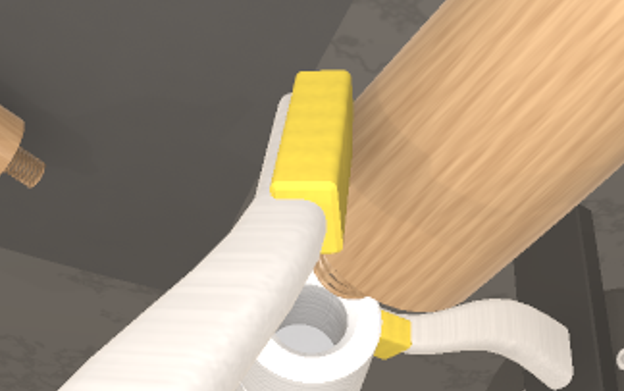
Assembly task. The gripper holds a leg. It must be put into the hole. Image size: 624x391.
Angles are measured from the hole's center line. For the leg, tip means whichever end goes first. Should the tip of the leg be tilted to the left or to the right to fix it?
The tip should be tilted to the right.
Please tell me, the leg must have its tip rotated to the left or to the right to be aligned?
To the right.
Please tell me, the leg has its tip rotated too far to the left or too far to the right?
Too far to the left.
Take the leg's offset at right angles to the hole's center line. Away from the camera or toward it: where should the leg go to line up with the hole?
Toward it
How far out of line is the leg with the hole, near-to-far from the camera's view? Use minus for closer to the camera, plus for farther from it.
+1.7 mm
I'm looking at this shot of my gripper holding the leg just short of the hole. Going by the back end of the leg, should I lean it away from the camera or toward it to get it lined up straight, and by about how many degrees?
Toward the camera, 2°
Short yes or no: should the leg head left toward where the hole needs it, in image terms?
Yes
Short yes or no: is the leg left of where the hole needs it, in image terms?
No
